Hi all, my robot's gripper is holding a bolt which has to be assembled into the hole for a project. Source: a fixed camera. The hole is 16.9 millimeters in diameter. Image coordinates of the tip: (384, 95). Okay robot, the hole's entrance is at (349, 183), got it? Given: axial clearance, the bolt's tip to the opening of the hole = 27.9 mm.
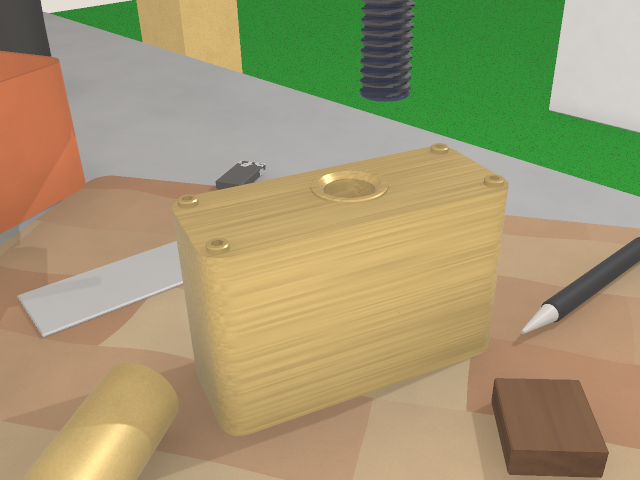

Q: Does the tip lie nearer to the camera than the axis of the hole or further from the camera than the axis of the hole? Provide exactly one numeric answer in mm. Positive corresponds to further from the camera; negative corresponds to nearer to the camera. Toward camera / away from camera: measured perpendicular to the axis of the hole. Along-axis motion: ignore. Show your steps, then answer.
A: Tip at (384, 95), hole at (349, 183)
Gap along the axis ≈ 27.9 mm
Pushed straight in, it lands at (382, 178)
Its miss has a component of 5.6 px further from the camera
Scale that way ≈ 1.28 px/mm
Offset = 5.6 / 1.28 = 4.4 mm
Final answer: 4.4
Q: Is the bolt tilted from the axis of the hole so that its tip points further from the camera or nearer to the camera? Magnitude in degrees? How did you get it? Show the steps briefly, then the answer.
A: If it were straight, the bolt would be seen about 73° from end-on
It's seen about 75° from end-on
Its upper end leans 75 - 73 = 2° further from the camera, so its tip points nearer to the camera
Final answer: 2 degrees nearer
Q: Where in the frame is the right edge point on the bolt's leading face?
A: (408, 95)
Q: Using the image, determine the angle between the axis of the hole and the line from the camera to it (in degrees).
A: 65
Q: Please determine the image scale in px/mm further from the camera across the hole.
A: 1.3
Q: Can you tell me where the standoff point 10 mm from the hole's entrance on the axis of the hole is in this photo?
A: (349, 154)
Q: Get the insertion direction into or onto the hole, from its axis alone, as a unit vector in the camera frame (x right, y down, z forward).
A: [0.02, 0.87, 0.49]
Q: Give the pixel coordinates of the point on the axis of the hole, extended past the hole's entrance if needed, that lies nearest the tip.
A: (349, 99)
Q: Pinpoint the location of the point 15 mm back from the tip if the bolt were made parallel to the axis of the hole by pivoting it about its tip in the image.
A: (386, 45)
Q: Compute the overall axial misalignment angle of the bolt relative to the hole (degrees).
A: 2
